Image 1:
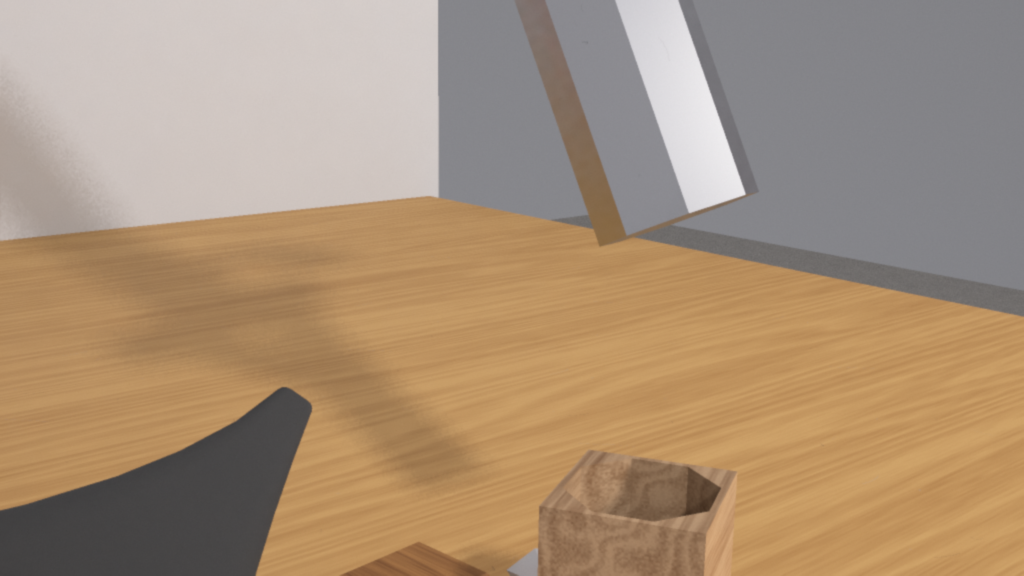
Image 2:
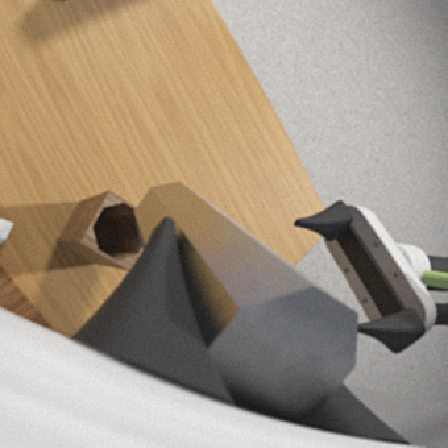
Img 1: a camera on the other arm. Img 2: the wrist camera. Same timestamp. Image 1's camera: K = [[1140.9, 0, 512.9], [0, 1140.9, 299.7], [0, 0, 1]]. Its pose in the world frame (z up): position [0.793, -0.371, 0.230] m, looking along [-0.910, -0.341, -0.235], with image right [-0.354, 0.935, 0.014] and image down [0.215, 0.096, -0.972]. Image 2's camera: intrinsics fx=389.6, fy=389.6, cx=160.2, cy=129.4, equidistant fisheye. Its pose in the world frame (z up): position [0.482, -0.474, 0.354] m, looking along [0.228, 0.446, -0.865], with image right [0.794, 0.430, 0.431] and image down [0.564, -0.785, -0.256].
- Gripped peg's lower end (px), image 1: (679, 219)
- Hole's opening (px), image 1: (642, 487)
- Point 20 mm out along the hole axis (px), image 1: (645, 405)
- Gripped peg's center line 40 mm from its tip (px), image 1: (618, 45)
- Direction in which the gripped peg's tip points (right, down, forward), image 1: [0.33, 0.95, -0.01]
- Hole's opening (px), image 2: (120, 231)
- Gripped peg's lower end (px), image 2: (171, 218)
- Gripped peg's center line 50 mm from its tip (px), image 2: (195, 252)
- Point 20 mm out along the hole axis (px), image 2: (132, 230)
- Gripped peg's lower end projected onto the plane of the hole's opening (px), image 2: (124, 223)
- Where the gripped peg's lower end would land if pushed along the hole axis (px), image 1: (665, 491)
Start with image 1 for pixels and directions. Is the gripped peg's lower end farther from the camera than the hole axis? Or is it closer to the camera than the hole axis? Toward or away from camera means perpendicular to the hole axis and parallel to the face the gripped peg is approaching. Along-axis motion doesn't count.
Closer
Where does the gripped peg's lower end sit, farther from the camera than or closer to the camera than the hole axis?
Closer
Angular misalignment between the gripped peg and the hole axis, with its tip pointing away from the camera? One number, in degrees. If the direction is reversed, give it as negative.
-11
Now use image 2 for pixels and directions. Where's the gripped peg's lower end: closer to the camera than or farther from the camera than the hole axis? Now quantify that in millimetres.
Farther, 3.2 mm
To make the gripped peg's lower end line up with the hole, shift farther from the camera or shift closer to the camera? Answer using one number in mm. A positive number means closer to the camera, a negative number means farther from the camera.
3.2
